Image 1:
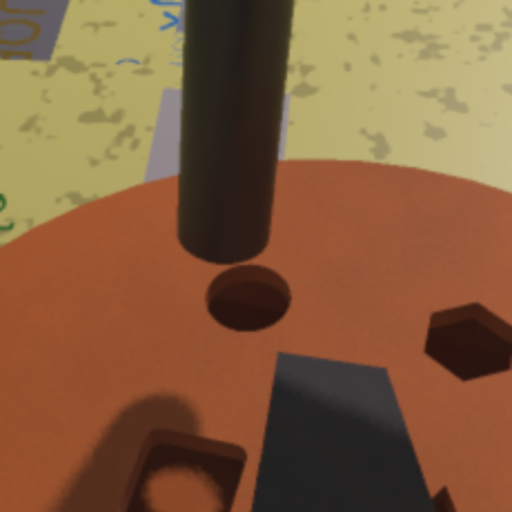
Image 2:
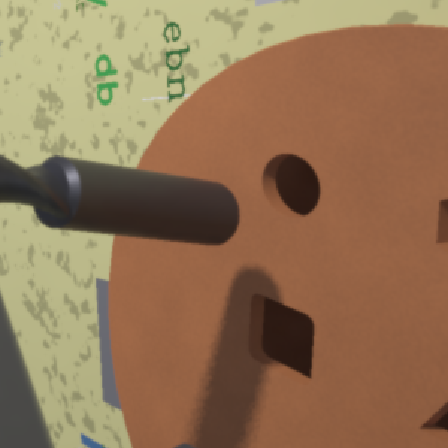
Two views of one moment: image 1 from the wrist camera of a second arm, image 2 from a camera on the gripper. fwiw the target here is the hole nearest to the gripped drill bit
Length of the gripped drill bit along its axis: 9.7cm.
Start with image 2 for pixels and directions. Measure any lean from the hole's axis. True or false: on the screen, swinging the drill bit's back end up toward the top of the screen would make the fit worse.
True

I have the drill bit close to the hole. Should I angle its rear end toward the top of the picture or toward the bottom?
Bottom

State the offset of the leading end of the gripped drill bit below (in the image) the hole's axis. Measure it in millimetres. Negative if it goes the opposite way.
+4.7

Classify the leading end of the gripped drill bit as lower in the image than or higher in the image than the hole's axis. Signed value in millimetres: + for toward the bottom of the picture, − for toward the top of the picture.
+4.7

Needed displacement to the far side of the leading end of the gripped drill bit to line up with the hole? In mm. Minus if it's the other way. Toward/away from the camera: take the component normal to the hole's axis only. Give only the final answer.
-3.1

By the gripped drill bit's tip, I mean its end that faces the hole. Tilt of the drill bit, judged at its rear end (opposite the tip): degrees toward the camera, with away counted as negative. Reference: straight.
6°

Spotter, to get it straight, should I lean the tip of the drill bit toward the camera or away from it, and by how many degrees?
Toward the camera, 6°
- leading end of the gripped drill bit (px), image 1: (222, 240)
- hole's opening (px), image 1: (248, 297)
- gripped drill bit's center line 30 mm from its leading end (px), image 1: (236, 54)
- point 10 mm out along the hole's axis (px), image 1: (245, 256)
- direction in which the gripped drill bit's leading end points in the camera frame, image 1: [-0.09, 0.76, 0.65]
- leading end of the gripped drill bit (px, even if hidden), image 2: (215, 213)
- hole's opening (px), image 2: (289, 185)
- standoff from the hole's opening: 19.2 mm
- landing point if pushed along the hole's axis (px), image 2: (281, 208)
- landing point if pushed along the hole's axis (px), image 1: (229, 322)
